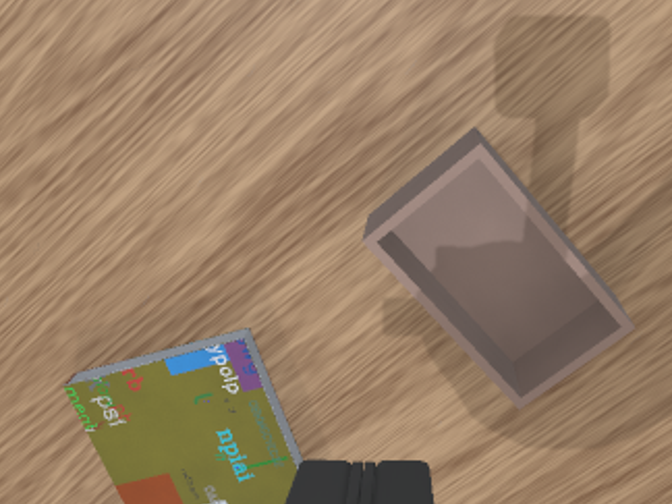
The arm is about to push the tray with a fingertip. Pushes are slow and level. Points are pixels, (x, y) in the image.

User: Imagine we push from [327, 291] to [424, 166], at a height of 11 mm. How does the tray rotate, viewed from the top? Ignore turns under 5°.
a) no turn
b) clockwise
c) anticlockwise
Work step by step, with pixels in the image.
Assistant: In the image, it goes mostly up.
The center of mass is at [496, 266].
The push's line passes left of the center of mass.
Pushing up, left of the center of mass, turns it clockwise.
Answer: b
